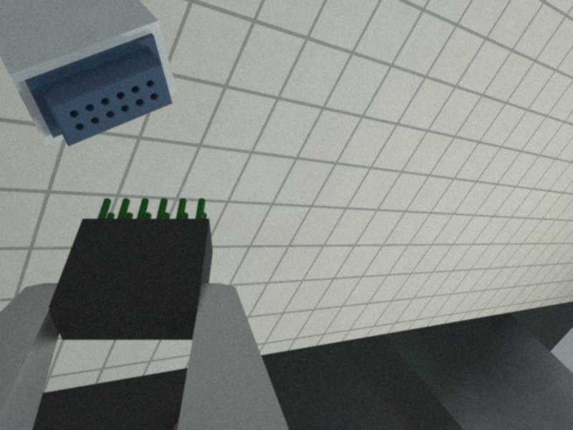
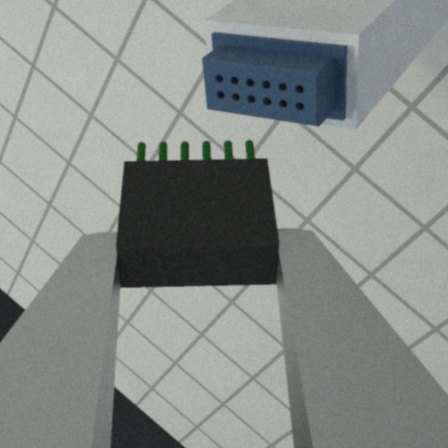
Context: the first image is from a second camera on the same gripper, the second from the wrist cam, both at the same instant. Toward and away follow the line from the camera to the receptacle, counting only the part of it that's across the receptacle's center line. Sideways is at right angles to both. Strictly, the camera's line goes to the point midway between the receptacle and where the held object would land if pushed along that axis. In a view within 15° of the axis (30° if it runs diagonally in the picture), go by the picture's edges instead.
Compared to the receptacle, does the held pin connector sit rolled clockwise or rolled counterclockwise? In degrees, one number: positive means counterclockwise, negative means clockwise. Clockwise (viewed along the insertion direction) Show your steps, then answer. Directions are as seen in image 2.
Across its leading end, its midline runs from [142, 154] to [248, 152]
Matched to the receptacle, that would run from [143, 159] to [248, 147]
So it's rolled about 7° clockwise
Answer: -7

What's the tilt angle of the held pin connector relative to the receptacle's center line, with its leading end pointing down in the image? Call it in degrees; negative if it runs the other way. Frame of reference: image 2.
-26

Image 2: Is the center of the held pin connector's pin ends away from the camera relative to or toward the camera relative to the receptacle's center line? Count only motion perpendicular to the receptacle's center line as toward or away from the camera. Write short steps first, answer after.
Image 2: leading end at [195, 153], receptacle at [258, 92]
Image 1: leading end at [156, 207], receptacle at [115, 105]
Let g be the gap along the axis, d the offset away from image 2's camera, and s the offset downward in image 2
s ≈ 0.6 mm
In image 2 it looks 14.1 mm out along the axis: 0.58 g + 0.81 d = 14.1
In image 1 it looks 19.5 mm out along the axis: 0.58 g - 0.43 d - 0.69 s = 19.5
Solving: g = 30.9 mm, d = -4.7 mm
Answer: toward

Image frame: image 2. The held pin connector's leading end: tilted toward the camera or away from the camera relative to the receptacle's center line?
away
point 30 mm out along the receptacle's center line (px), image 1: [169, 186]
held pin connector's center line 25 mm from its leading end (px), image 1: [130, 313]
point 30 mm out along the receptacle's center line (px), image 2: [180, 162]
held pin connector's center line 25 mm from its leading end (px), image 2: [197, 256]
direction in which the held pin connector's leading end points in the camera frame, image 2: [-0.02, -0.68, 0.73]
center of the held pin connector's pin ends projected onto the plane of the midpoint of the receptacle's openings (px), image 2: [276, 81]
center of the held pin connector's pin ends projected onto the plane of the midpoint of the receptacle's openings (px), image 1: [102, 122]

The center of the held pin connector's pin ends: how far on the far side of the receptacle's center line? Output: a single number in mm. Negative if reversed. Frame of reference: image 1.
2.1
